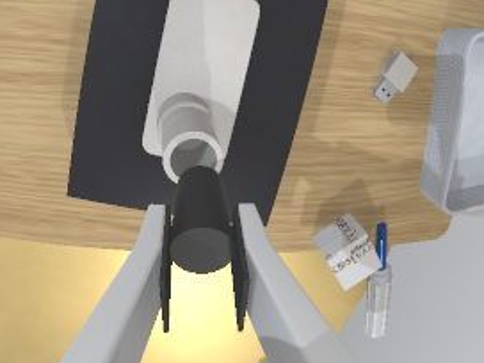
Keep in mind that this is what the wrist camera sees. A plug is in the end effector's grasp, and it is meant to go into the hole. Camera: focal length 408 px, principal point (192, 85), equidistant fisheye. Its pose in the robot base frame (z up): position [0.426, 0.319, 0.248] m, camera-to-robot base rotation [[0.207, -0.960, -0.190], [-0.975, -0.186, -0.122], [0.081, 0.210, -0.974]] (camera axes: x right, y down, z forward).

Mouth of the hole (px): (193, 160)
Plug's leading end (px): (200, 184)
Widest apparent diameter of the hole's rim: 47 px
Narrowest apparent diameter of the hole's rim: 43 px
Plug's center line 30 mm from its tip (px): (202, 248)
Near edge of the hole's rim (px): (188, 139)
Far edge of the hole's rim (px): (198, 181)
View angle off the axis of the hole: 23 degrees
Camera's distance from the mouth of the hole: 14.1 cm
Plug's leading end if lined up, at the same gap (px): (196, 175)
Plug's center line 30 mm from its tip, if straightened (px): (211, 235)
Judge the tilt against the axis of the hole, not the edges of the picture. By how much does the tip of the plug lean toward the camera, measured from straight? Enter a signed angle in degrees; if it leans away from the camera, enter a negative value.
7°
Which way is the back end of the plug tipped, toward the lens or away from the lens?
Away from the lens
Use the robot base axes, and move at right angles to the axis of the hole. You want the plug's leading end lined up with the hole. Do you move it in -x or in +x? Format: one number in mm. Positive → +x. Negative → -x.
3
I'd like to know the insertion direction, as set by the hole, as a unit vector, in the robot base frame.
[0.00, 0.00, -1.00]
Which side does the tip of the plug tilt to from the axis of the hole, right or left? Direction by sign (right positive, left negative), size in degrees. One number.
6
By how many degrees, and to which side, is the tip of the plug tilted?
6° to the right
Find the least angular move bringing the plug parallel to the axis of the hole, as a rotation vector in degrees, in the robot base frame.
[3, 9, 0]
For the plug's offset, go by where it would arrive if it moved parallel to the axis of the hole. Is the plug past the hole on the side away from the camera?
Yes
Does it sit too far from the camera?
Yes.
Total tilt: 9 degrees
